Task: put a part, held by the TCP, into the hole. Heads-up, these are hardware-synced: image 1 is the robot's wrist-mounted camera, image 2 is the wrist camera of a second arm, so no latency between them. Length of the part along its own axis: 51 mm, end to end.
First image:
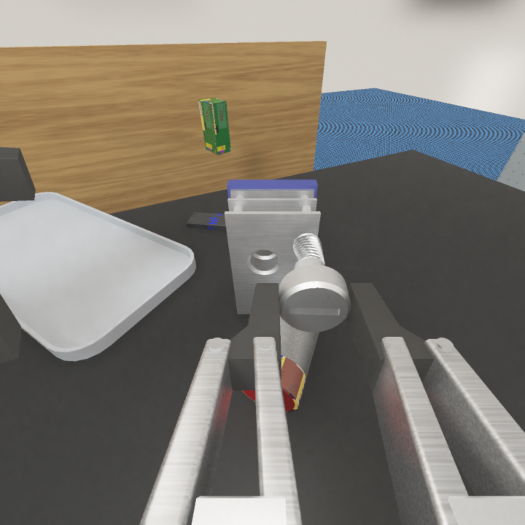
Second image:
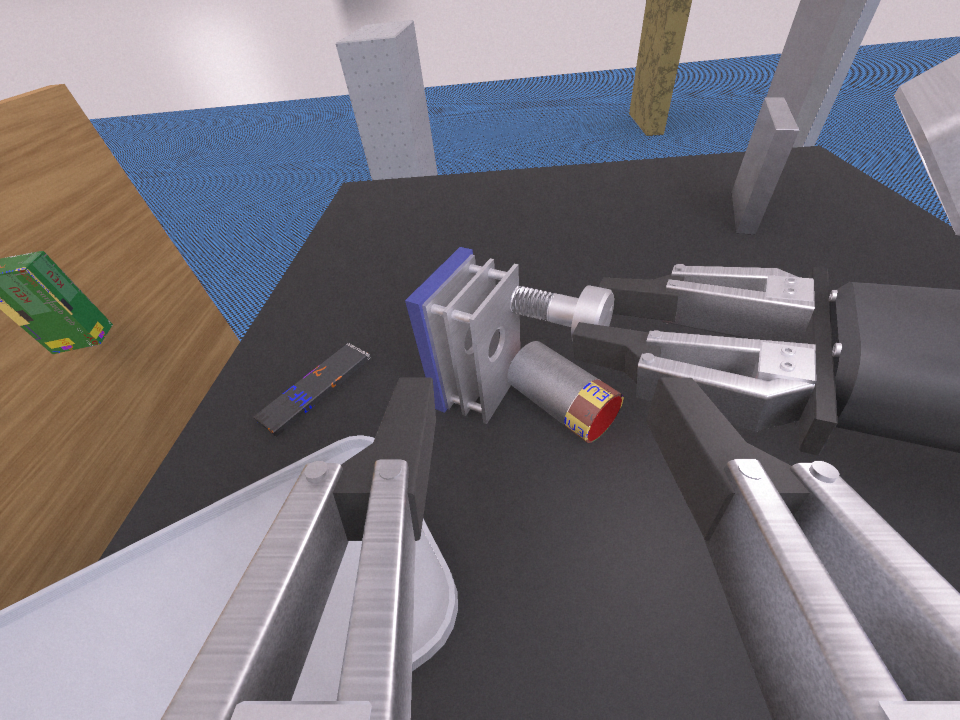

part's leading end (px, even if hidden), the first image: (306, 244)
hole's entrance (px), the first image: (264, 262)
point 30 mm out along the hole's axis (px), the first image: (263, 300)
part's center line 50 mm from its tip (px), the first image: (314, 310)
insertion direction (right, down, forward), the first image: [0.00, -0.67, 0.75]
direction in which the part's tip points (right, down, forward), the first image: [0.04, -0.62, 0.78]
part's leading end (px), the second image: (516, 299)
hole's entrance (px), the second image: (497, 344)
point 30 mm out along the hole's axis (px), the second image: (548, 359)
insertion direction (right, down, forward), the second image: [-0.88, -0.28, 0.39]
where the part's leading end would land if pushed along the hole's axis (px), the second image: (515, 299)
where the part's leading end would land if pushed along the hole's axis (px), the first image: (306, 243)
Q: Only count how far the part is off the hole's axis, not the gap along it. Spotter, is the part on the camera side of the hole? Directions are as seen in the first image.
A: Yes
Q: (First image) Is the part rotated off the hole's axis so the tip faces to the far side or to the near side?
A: far side
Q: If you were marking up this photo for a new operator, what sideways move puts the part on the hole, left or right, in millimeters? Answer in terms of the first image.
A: Left, 25.4 mm
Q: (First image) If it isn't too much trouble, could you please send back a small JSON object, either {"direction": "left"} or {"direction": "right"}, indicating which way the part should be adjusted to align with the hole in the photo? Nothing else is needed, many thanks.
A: {"direction": "left"}
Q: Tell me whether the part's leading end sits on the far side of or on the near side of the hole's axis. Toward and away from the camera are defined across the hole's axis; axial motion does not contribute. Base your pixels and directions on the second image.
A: far side
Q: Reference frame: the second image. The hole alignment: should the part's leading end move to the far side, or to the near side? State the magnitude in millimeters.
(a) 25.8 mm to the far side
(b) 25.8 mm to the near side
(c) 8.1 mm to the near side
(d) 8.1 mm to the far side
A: c
